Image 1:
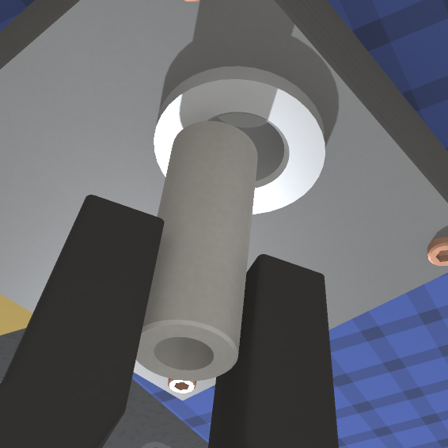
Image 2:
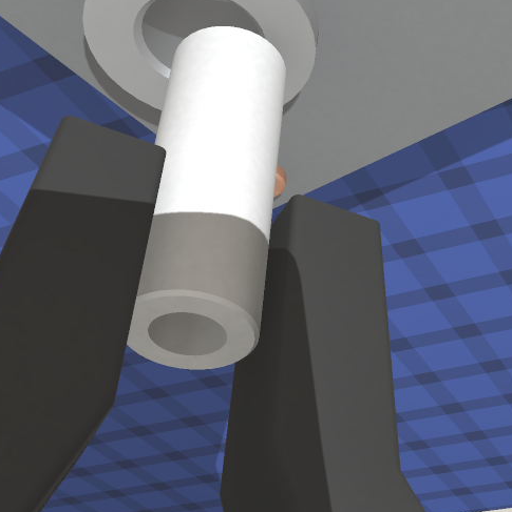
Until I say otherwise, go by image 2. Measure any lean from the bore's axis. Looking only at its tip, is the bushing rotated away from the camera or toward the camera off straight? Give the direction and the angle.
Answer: Away from the camera, 3°

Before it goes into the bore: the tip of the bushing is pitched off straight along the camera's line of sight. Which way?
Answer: Away from the lens

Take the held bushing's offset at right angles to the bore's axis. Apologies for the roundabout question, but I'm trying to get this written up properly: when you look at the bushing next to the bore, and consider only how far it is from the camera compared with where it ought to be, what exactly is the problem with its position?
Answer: It's too far from the camera

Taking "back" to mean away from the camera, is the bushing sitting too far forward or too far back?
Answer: too far back

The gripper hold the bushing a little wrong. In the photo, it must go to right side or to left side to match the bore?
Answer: Left side

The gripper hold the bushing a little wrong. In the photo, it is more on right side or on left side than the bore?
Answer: Right side

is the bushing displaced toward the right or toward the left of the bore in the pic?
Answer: toward the right
